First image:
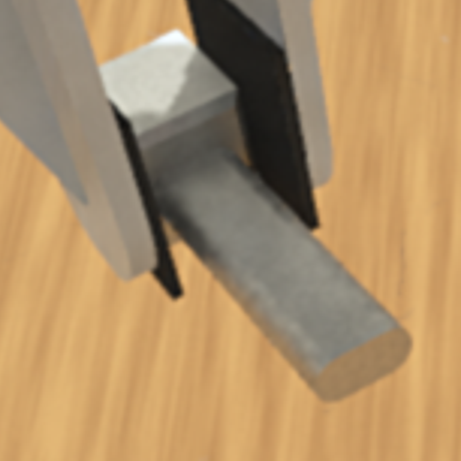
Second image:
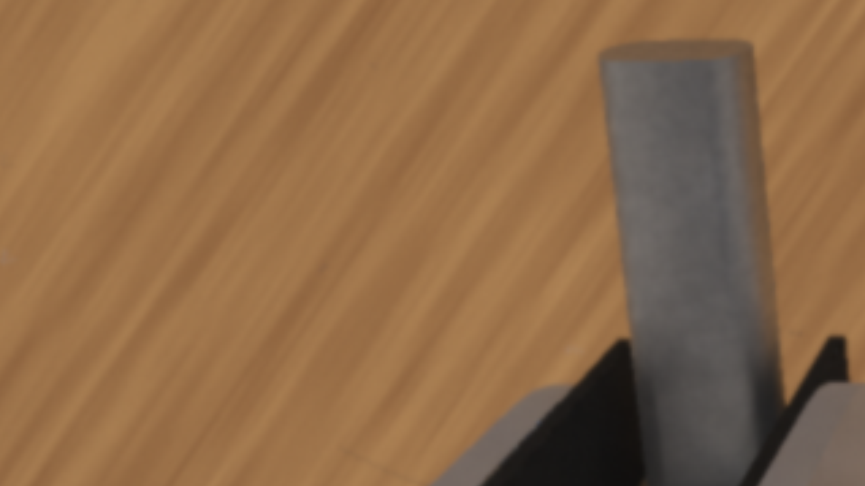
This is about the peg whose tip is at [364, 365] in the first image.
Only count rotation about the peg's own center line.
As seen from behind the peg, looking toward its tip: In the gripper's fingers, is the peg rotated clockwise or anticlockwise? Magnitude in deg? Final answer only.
0 deg
